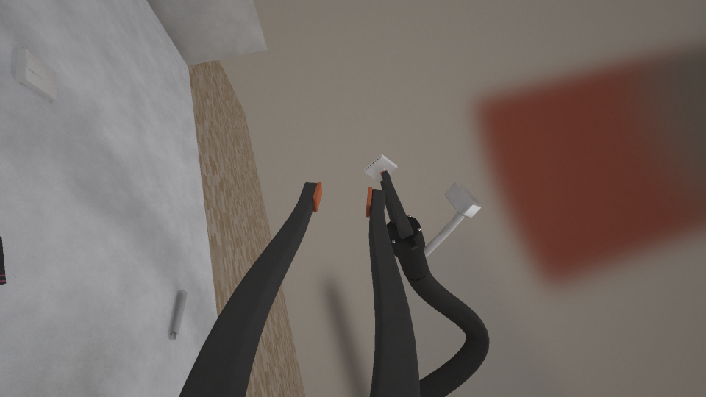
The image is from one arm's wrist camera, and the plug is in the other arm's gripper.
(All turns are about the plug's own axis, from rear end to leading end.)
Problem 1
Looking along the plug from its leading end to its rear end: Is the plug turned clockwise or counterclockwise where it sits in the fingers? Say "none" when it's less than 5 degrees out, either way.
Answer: Clockwise
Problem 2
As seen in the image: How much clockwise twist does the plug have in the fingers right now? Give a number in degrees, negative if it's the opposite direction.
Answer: 17
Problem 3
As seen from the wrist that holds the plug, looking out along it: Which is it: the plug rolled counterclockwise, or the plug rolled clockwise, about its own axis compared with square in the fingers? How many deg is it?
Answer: 17 degrees counterclockwise
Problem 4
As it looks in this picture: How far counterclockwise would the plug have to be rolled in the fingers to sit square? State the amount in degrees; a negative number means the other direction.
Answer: 17
